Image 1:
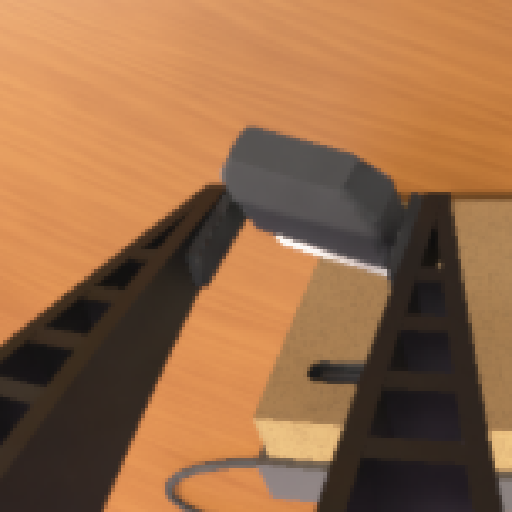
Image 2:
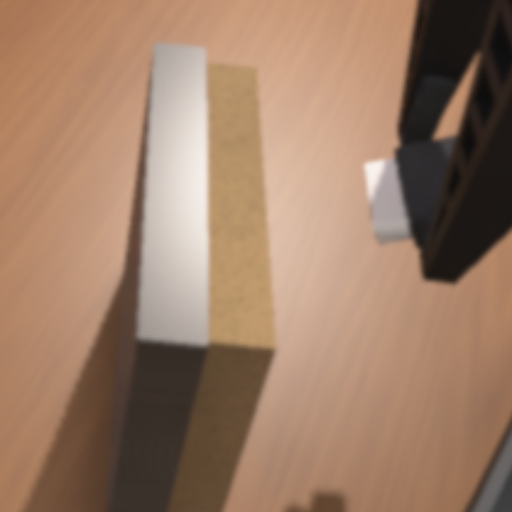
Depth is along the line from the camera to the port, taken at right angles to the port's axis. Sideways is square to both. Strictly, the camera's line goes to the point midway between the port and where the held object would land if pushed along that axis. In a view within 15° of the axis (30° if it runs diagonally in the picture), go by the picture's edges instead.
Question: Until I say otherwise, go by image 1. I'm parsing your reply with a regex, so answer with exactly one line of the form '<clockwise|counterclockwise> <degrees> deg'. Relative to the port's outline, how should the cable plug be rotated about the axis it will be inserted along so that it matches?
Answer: counterclockwise 16.4 deg
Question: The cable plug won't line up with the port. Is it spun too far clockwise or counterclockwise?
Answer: It's spun 16.4° too far clockwise.
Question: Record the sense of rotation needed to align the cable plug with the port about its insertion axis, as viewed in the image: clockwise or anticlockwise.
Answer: anticlockwise
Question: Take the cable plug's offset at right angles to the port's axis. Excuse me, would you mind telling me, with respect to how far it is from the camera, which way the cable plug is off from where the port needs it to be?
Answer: Too far from the camera
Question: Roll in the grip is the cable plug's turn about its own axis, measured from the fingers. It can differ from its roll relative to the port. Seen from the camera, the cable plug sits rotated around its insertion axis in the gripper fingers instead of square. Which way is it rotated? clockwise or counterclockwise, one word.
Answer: clockwise
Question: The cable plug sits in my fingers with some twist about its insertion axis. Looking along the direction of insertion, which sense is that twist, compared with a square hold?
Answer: Clockwise
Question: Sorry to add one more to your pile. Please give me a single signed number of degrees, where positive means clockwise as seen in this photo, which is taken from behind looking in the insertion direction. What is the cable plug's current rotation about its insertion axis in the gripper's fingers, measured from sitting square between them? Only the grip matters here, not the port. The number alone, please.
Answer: 15.5
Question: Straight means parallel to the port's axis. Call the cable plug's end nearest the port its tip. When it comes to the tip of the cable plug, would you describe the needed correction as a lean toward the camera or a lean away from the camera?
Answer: Toward
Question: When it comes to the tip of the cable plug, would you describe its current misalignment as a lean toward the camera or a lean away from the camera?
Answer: Away
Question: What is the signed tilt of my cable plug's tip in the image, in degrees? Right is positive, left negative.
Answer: 9.4°
